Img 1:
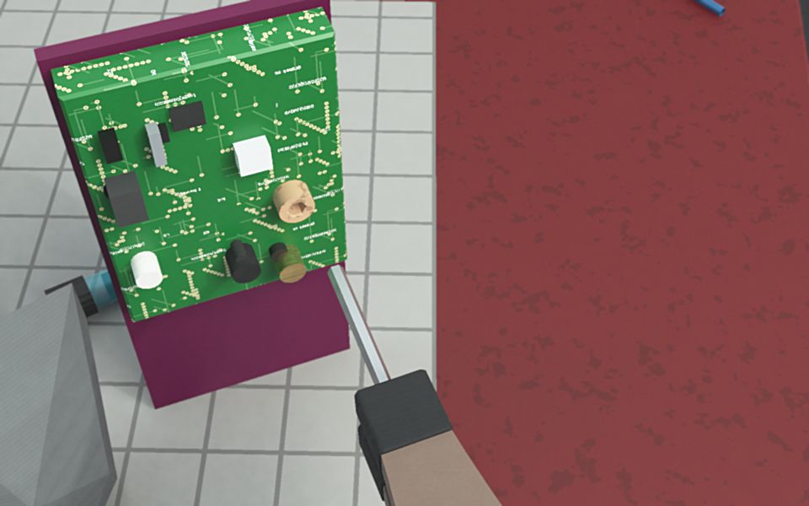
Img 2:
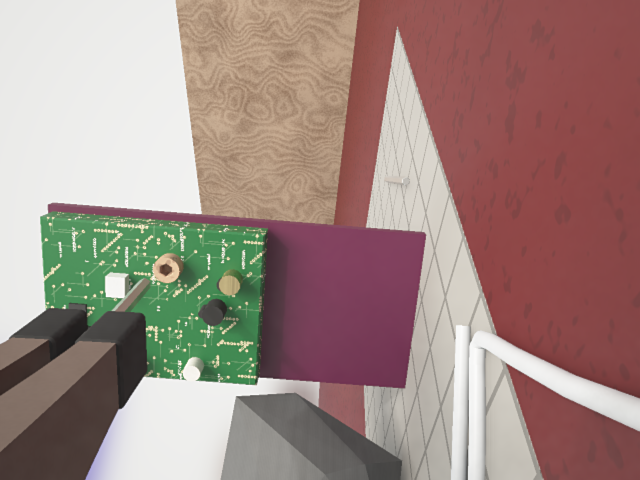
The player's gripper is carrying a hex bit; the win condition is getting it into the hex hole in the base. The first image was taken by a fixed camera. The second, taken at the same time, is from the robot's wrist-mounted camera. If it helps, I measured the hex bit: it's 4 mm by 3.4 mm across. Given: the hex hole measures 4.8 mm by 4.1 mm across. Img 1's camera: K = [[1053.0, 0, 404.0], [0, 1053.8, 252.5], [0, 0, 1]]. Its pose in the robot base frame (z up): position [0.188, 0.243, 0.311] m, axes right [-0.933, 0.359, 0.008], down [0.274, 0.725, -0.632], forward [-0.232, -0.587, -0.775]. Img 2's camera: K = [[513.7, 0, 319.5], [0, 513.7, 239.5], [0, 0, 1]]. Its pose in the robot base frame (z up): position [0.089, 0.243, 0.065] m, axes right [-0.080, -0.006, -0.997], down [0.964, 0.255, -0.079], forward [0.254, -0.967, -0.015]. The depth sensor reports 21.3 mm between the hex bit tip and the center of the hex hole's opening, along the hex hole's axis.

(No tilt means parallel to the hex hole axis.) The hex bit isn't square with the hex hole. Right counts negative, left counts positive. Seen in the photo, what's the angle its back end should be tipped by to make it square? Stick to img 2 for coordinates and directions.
2°

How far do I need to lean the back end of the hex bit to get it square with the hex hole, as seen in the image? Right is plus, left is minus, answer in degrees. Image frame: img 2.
-2°

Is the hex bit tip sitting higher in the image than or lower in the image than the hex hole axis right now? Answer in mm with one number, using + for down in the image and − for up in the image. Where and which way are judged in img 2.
-3

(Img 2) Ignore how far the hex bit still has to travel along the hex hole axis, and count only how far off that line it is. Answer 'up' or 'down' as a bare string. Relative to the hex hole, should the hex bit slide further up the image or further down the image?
down

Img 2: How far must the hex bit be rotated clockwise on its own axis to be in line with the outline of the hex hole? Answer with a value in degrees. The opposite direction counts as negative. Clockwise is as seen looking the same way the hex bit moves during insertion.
+2

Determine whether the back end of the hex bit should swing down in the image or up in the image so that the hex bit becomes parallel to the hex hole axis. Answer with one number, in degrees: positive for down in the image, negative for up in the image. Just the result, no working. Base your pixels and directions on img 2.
0
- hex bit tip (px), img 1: (334, 269)
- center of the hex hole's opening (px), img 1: (297, 209)
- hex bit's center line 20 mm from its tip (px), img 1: (363, 336)
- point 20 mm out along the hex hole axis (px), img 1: (322, 269)
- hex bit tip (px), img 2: (145, 283)
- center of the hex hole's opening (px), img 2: (166, 270)
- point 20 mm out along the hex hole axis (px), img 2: (147, 290)
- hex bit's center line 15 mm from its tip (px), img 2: (129, 301)
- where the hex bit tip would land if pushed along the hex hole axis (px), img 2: (165, 263)
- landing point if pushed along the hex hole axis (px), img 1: (307, 206)
